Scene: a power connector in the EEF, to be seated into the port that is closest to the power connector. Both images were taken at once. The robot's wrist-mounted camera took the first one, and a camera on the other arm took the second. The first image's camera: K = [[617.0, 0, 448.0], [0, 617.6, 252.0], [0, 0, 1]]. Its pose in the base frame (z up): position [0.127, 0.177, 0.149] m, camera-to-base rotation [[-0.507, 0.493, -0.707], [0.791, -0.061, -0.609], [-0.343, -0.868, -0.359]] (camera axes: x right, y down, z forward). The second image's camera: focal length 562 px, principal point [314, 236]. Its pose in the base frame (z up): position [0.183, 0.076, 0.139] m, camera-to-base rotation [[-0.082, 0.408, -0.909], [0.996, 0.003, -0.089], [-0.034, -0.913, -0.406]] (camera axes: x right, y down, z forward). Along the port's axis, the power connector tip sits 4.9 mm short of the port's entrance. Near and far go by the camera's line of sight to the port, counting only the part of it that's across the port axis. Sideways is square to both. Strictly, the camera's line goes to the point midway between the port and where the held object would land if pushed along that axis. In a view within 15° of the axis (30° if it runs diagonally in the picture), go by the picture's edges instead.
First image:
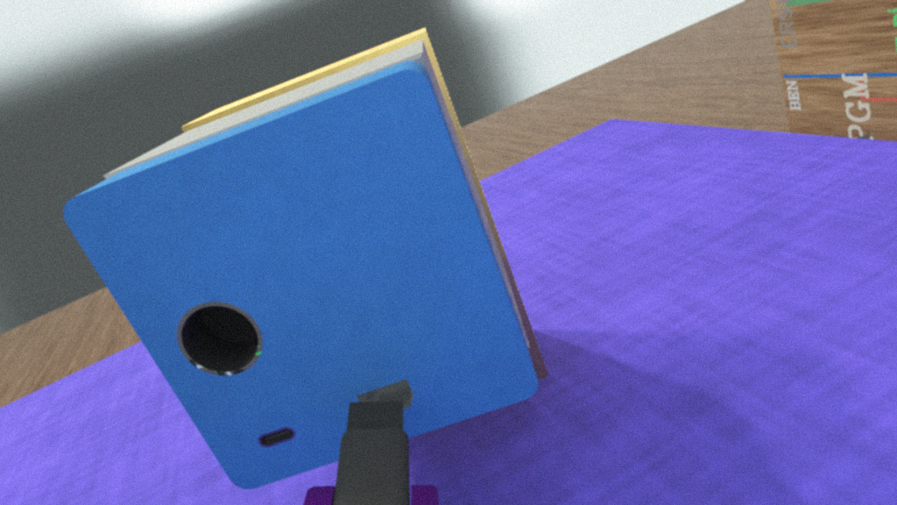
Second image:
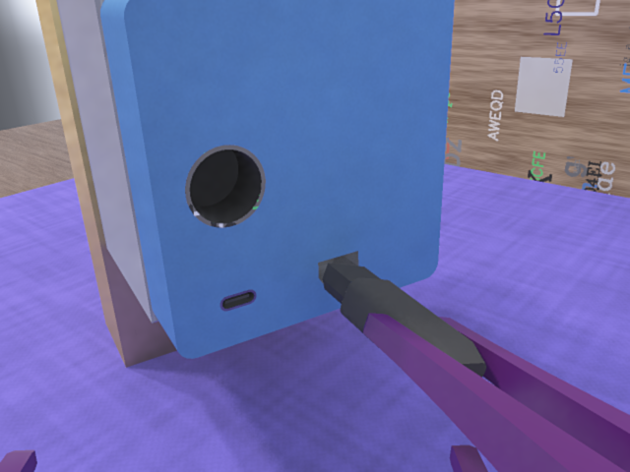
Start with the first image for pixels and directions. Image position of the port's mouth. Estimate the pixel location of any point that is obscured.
[387, 400]
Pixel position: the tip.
[376, 413]
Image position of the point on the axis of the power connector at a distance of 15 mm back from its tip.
[374, 458]
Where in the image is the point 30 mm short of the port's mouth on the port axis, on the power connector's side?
[380, 486]
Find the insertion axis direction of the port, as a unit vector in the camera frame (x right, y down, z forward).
[-0.04, -0.37, 0.93]
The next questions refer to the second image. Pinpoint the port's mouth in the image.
[338, 269]
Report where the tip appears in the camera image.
[341, 277]
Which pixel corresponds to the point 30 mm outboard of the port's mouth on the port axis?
[407, 318]
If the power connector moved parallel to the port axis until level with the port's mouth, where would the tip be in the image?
[331, 270]
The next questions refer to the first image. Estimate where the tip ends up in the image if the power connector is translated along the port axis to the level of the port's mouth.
[378, 401]
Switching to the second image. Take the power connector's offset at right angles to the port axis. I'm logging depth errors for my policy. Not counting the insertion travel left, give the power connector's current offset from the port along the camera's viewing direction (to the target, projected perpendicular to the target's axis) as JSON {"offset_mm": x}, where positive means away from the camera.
{"offset_mm": -2.0}
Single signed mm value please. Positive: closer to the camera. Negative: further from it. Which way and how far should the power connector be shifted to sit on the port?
-2.0
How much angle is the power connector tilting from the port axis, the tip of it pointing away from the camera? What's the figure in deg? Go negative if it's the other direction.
-3
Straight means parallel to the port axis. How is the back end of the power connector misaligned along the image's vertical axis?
Tilted down
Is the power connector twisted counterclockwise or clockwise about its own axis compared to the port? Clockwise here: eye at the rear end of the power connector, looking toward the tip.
Clockwise
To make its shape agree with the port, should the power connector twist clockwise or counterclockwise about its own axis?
Counterclockwise
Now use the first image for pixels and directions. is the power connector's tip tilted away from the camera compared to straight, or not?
no
